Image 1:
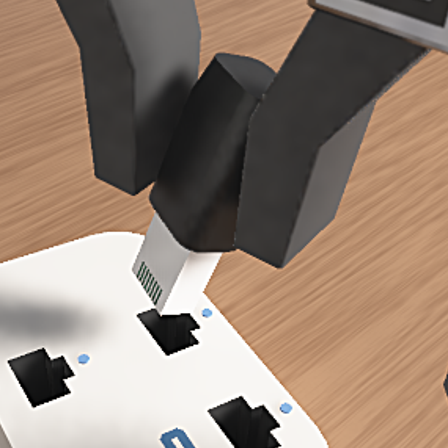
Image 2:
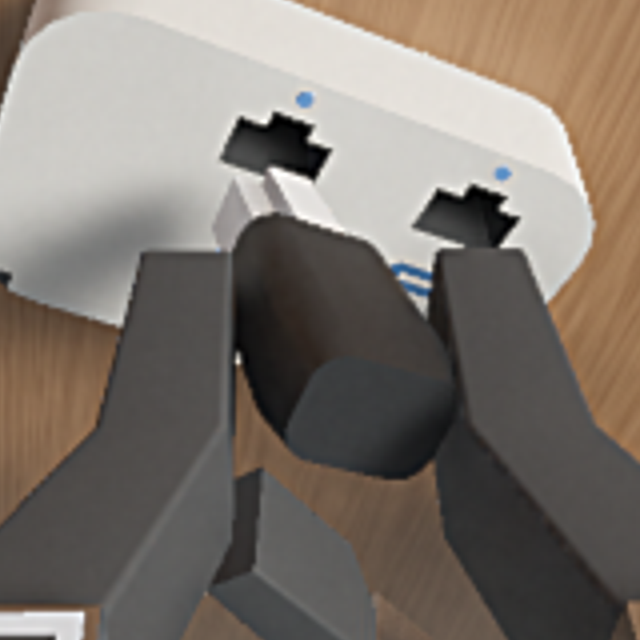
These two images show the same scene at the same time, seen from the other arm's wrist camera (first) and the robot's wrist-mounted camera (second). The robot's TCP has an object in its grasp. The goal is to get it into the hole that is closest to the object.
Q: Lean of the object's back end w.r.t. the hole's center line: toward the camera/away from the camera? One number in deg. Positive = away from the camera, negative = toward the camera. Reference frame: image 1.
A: 5

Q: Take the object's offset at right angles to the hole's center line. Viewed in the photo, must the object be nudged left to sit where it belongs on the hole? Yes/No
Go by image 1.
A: No

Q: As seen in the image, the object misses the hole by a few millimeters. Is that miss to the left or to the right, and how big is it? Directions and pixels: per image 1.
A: To the left, 1.3 mm

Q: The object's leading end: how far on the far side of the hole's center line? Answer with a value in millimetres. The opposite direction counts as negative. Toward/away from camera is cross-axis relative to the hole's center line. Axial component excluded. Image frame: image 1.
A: -0.7

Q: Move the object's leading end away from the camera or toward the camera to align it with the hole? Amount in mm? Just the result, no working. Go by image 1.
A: 0.7 mm away

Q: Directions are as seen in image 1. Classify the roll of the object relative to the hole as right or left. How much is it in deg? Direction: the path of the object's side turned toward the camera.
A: 2° left

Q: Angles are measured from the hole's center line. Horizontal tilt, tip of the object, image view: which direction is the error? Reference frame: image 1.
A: Left

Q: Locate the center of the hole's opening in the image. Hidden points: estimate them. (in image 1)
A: [167, 328]

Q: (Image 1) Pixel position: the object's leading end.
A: [161, 291]

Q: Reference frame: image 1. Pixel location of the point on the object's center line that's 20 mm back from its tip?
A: [204, 198]

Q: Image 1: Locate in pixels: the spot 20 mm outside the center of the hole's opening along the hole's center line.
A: [170, 243]

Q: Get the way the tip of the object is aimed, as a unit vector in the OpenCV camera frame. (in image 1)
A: [-0.35, 0.70, 0.62]

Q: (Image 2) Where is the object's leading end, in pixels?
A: [269, 216]

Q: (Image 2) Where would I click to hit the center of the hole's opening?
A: [275, 155]

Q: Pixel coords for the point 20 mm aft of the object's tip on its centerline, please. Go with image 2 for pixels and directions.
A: [311, 299]

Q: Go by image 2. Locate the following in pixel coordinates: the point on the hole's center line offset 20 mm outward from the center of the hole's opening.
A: [275, 269]

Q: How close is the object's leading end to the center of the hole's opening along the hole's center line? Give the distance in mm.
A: 9.7 mm

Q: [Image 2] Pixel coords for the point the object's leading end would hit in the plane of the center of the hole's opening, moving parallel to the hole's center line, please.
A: [269, 164]

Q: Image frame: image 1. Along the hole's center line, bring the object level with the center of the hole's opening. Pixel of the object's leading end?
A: [160, 331]
